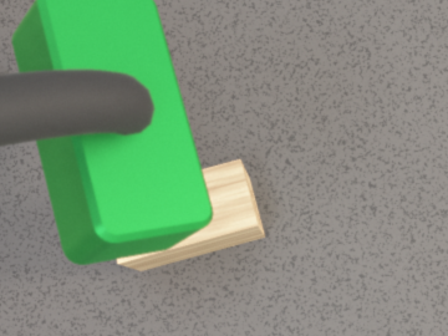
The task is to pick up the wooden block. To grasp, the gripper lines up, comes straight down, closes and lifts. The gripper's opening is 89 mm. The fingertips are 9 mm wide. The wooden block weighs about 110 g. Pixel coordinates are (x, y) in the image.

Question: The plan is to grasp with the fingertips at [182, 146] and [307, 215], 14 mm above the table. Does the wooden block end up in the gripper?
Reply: No
